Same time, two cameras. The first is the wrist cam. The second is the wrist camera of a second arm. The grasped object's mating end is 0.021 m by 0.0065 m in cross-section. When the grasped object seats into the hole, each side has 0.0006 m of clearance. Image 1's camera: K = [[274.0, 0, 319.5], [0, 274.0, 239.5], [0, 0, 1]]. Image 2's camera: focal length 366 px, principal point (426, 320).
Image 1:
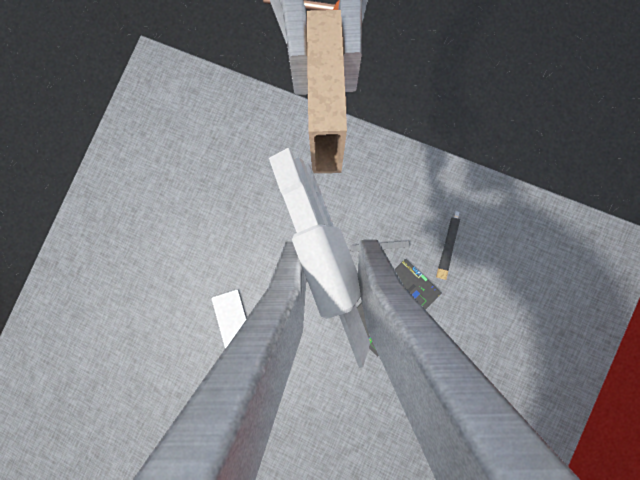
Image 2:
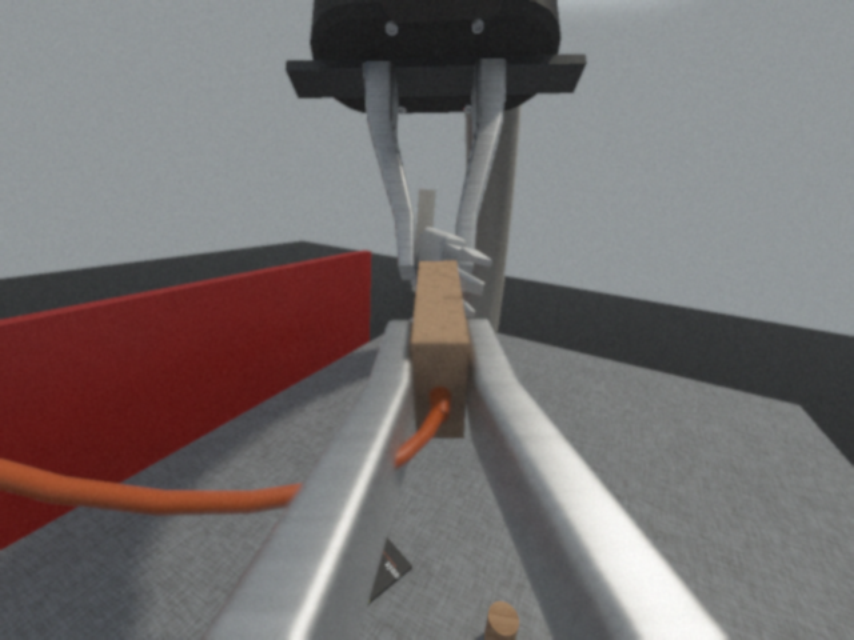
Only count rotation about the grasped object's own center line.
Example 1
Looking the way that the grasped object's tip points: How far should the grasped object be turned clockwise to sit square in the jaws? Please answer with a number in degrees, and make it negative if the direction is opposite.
17

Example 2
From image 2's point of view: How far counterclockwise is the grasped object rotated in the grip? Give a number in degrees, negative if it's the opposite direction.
-17

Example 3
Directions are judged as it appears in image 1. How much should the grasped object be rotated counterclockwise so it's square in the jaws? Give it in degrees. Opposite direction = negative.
-17

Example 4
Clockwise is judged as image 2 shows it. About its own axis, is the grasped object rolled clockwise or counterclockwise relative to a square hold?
clockwise
